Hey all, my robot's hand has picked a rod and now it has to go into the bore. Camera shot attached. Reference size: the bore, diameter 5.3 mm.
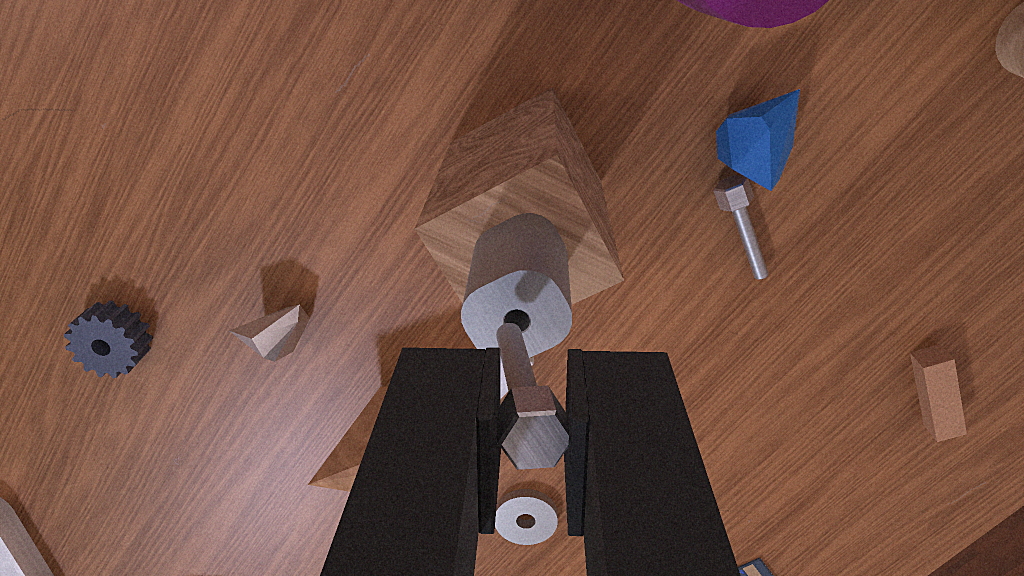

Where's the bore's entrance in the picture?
x=516, y=321

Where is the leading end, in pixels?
x=508, y=333

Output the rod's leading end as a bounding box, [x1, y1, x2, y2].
[498, 323, 519, 342]

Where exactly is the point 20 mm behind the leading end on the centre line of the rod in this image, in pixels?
x=521, y=383

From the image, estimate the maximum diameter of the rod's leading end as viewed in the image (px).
21

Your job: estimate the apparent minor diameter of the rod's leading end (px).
19

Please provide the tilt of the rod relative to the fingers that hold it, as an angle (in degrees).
9

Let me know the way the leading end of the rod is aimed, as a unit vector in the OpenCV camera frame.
[-0.12, -0.38, 0.92]

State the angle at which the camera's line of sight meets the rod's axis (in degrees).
27

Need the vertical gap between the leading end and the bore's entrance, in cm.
0.6

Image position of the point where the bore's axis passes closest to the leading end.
x=516, y=335

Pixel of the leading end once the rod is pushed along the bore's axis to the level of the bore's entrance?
x=509, y=319

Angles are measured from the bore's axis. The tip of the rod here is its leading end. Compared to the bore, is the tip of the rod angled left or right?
Left.

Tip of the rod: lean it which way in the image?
Right

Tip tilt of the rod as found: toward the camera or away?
As found, the tip is tilted 5° away from the camera.

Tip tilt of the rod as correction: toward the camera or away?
As correction, the tip should be tilted 5° toward the camera.

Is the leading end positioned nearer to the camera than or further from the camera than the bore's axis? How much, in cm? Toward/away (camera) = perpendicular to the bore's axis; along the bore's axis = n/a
0.0 cm
